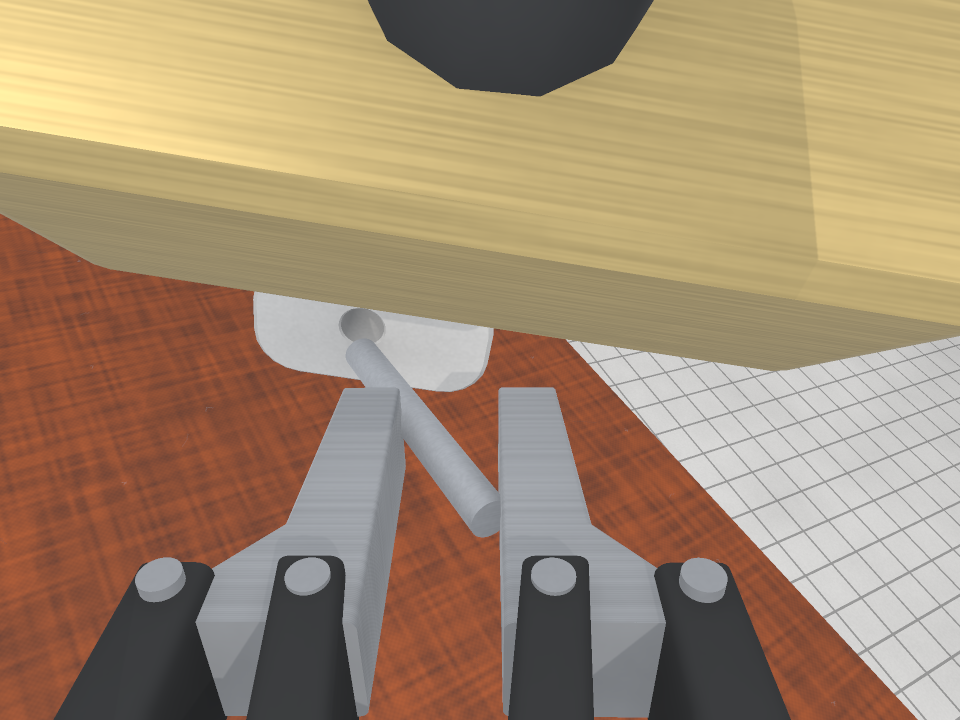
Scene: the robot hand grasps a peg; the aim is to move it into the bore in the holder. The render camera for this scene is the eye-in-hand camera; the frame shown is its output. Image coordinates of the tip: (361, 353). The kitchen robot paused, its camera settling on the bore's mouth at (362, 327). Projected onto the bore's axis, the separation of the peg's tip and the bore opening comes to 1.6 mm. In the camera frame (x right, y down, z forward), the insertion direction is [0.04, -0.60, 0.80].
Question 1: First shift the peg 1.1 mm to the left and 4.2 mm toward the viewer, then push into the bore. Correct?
Not yet. Tilt the peg's tail end 27° to the left and 15° away from the viewer, pivoting on its tip. Then make that move, and push it straight in.
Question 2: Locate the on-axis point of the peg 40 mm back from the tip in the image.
(465, 486)
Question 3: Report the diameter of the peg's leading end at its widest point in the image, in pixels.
33 px
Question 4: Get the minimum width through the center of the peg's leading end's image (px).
27 px
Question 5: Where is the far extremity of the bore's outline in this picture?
(357, 344)
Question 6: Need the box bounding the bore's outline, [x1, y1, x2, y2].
[340, 309, 383, 345]
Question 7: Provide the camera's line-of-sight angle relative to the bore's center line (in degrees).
36°
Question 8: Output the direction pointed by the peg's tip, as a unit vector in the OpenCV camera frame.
[-0.48, -0.46, 0.75]
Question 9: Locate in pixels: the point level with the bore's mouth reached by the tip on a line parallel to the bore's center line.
(362, 347)
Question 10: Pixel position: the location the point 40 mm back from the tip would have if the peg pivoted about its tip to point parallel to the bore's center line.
(310, 529)
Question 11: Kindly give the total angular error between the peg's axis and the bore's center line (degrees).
31°
